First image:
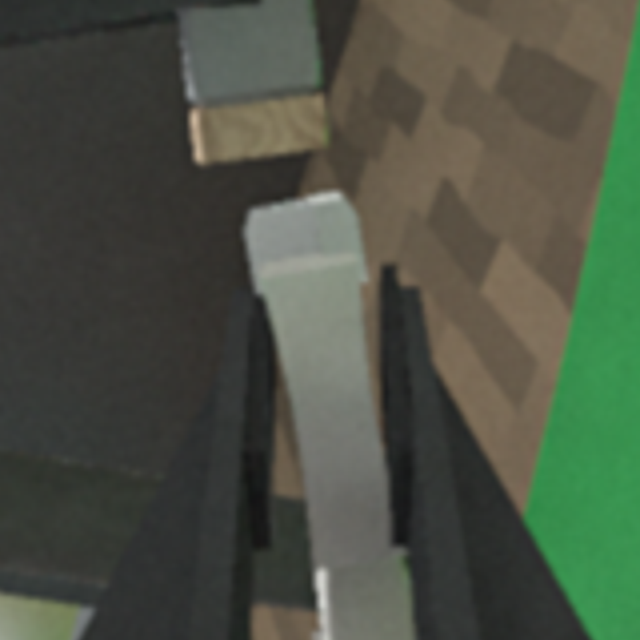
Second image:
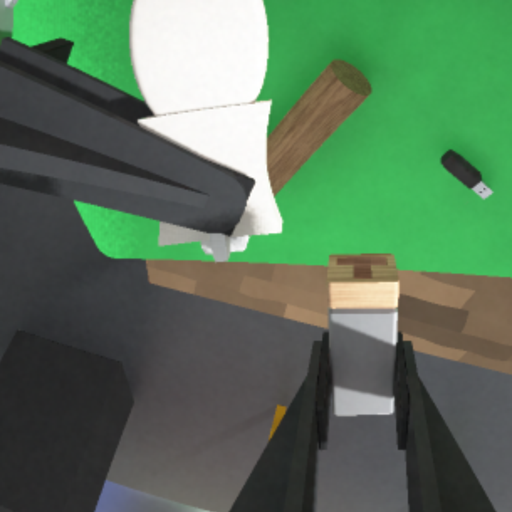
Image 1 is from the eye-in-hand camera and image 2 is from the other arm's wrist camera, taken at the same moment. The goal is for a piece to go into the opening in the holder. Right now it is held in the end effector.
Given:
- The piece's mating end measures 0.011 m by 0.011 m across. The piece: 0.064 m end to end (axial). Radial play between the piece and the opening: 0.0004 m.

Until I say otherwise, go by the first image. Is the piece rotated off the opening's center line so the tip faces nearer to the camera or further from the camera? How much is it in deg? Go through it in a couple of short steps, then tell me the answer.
Tip at (296, 202)
30 mm back along its center line: (345, 486)
If it were straight, that would be at (331, 485)
The difference has a component of 3.2 px nearer to the camera
At about 3.08 px/mm, that's 3.2 / 3.08 = 1.0 mm
Its tail end leans asin(1.0 / 30) = 2° that way, so its tip points further from the camera
Answer: Further, 2°
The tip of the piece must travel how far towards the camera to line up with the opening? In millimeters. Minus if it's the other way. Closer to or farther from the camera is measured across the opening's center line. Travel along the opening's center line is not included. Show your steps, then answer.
The first image: tip at (296, 202), opening at (260, 152)
The second image: tip at (224, 254), opening at (362, 267)
Let g be the gap along the axis, d the offset away from the first image's camera, and s the offset to the right in the first image
s ≈ 3.3 mm
In the first image it looks 5.5 mm out along the axis: 1.0 g - 0.05 d = 5.5
In the second image it looks -31.7 mm across the axis (right is positive): 0.99 d - 0.12 s = -31.7
Solving: g = 3.9 mm, d = -31.6 mm
Answer: -31.6
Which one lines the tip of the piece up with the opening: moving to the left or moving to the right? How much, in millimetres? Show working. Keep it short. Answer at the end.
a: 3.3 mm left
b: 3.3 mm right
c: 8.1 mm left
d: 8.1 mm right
Tip at (296, 202), opening at (260, 152)
Gap along the axis ≈ 3.9 mm
Pushed straight in, it lands at (291, 164)
Its miss has a component of 28.9 px to the right
Scale that way ≈ 8.78 px/mm
Offset = 28.9 / 8.78 = 3.3 mm
Answer: a
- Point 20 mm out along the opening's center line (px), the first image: (280, 307)
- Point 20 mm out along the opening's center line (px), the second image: (362, 182)
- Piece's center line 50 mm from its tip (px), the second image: (198, 33)
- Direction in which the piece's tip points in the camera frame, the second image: [0.04, 0.88, 0.47]
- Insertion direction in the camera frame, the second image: [0.00, 0.86, 0.51]
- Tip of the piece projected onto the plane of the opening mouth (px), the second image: (226, 269)
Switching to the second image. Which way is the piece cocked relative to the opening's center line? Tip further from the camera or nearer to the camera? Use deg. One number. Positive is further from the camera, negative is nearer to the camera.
-3
